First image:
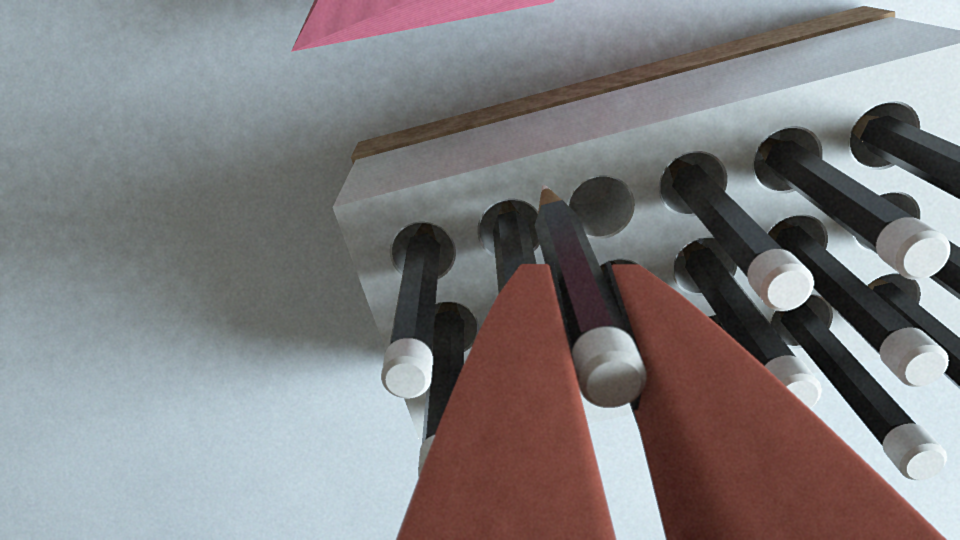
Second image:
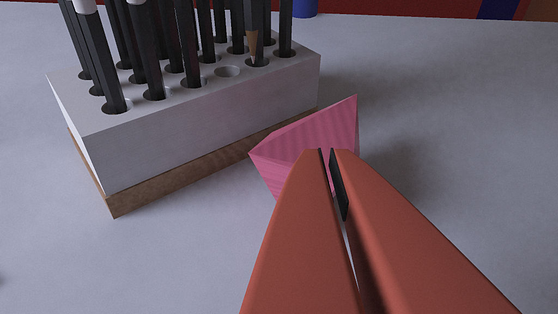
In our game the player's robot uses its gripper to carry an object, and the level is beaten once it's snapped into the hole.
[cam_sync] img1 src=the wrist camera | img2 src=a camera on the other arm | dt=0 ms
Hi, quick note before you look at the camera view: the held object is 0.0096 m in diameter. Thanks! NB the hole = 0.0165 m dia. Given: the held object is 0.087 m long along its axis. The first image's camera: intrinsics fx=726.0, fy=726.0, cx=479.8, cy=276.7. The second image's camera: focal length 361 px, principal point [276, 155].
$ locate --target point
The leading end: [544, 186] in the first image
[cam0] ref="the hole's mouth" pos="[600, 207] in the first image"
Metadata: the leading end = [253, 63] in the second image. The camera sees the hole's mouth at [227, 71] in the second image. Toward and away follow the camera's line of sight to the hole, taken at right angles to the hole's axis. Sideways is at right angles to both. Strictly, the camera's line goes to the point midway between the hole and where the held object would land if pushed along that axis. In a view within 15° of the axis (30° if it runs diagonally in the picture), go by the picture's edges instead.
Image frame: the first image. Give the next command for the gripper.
Move the object 11.1 mm to the right and 13.6 mm away from the viewer. Then slide it straight in.

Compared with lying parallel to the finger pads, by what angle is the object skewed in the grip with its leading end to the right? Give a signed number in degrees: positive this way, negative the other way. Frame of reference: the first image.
0
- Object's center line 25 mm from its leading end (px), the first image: [557, 223]
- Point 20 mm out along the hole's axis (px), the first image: [615, 236]
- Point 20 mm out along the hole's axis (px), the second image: [224, 41]
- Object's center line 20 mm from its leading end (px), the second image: [251, 33]
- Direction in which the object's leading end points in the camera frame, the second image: [0.00, 0.76, 0.65]
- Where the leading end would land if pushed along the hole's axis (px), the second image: [253, 72]
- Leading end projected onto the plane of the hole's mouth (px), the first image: [541, 178]

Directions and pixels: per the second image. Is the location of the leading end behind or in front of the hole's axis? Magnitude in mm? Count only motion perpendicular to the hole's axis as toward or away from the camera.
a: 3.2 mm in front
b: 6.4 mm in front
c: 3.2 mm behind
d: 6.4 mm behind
a

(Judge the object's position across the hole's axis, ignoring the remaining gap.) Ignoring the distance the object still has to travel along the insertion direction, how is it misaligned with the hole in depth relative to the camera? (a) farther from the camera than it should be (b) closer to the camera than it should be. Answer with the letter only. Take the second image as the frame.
b
